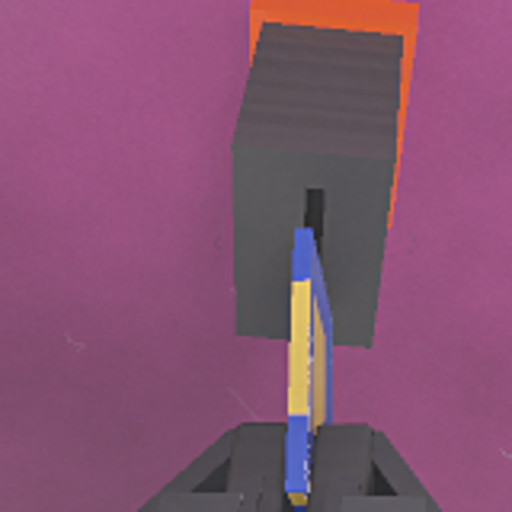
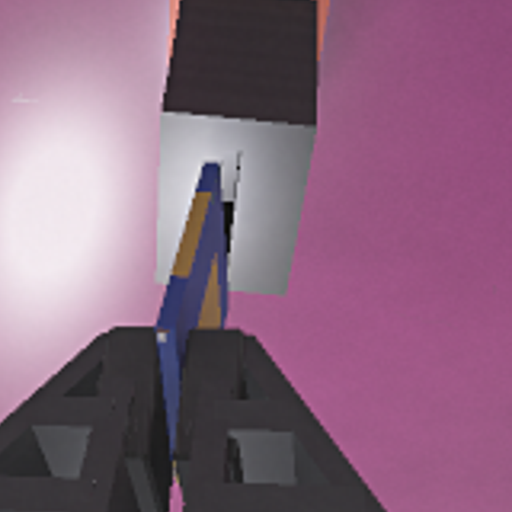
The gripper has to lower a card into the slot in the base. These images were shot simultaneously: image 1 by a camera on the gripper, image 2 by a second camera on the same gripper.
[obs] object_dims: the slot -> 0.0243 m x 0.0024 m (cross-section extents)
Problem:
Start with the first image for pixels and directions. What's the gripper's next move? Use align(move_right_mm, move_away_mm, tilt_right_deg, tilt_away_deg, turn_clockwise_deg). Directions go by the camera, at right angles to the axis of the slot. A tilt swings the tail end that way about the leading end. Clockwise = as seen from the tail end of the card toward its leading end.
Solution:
align(-0.8, 0.4, -6, -12, 8)

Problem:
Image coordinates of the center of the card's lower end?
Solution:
[315, 277]

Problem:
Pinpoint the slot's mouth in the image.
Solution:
[311, 256]

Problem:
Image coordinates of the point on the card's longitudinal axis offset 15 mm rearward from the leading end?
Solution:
[312, 384]

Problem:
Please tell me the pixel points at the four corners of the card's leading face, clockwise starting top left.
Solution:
[294, 227], [311, 226], [332, 320], [317, 320]

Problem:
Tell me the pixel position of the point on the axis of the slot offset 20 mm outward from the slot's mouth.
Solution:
[294, 378]

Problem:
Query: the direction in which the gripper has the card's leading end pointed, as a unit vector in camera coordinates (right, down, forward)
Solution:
[0.00, -0.84, 0.55]

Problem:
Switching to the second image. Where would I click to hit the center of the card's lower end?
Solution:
[217, 234]

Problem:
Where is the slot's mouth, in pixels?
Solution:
[225, 211]

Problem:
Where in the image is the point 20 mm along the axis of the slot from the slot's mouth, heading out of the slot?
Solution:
[214, 332]

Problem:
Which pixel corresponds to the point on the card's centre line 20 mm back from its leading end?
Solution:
[192, 335]

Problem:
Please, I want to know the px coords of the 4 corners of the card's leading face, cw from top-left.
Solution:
[204, 160], [219, 160], [229, 302], [215, 302]

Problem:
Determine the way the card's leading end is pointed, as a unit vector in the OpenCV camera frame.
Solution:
[0.14, -0.51, 0.85]

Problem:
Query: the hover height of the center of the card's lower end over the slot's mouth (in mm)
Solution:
4 mm

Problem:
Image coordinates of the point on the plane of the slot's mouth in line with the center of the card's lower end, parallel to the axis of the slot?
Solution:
[219, 212]

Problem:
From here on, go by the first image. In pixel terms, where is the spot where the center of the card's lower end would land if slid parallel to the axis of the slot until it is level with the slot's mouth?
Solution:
[318, 255]

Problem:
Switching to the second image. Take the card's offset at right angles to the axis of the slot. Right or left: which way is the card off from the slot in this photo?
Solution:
It's off to the left.

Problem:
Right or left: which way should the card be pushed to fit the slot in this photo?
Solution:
It should be pushed to the right.
